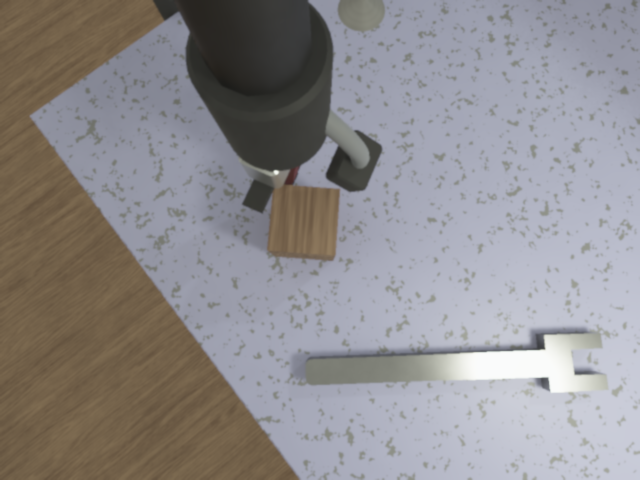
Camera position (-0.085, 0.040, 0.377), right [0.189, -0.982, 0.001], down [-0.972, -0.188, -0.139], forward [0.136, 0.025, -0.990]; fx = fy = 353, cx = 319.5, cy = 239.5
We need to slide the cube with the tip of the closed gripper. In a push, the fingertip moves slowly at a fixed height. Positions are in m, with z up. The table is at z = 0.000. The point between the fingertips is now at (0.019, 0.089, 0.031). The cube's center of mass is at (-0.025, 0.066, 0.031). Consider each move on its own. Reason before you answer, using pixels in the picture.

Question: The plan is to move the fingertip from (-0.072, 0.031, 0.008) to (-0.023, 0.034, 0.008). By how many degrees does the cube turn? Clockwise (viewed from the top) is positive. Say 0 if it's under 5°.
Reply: Center of mass: (305, 225)
Path: (330, 279) to (336, 232)
Looking along the push, its line passes 0.032 m right of the center of mass.
Pushing on the right turns it counterclockwise.
Answer: -44

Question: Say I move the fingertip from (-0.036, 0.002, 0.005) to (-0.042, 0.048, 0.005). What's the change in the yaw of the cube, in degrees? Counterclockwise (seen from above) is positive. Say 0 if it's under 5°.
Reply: Center of mass: (305, 225)
Path: (364, 251) to (320, 247)
Looking along the push, its line passes 0.018 m left of the center of mass.
Pushing on the left turns it clockwise.
Answer: -24

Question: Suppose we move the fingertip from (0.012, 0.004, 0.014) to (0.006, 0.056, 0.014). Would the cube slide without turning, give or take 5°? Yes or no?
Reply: Center of mass: (305, 225)
Path: (370, 205) to (321, 201)
Looking along the push, its line passes 0.030 m right of the center of mass.
Pushing on the right turns it counterclockwise.
Answer: No

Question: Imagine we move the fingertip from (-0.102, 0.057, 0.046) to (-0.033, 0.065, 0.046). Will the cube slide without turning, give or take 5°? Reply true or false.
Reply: Center of mass: (305, 225)
Path: (298, 304) to (304, 230)
Looking along the push, its line passes 0.001 m right of the center of mass.
That leaves almost no lever to turn it.
Answer: true

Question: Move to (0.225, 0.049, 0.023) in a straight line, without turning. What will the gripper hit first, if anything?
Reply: Path of the gripper's tip: (291, 179) to (364, 11)
Height above the table: 0.031 m to 0.023 m
Nothing is in the way.
Answer: Nothing
